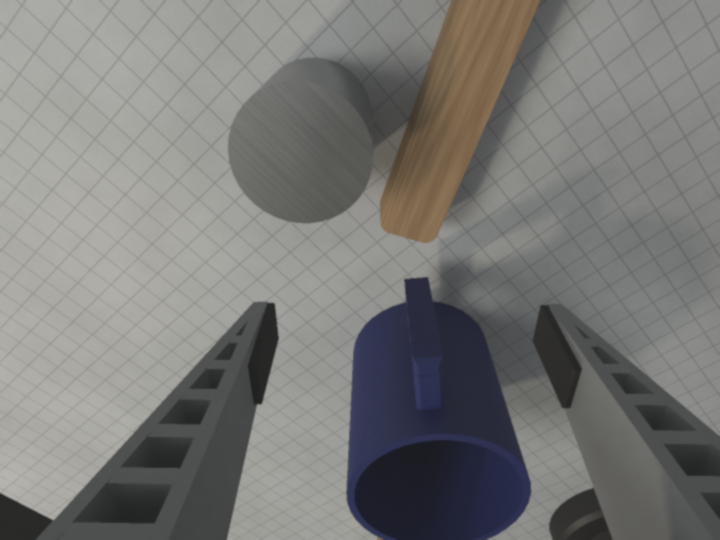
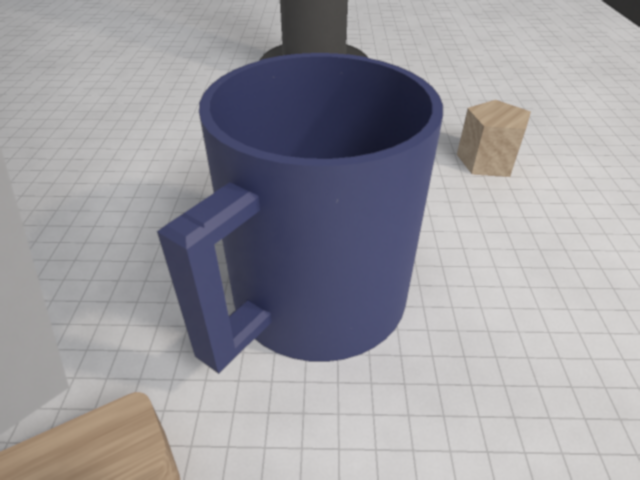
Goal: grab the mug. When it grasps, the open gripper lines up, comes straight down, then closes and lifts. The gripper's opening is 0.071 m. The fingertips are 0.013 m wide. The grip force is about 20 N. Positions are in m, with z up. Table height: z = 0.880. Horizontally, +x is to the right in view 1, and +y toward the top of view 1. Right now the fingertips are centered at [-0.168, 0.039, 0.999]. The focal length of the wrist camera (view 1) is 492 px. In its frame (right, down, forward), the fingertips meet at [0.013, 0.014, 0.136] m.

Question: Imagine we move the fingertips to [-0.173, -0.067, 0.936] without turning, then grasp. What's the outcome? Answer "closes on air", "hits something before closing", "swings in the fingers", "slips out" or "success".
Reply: success

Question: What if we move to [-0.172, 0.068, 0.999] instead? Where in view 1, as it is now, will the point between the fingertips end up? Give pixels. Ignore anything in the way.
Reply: [395, 226]

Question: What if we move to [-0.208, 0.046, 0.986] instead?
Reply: [267, 273]
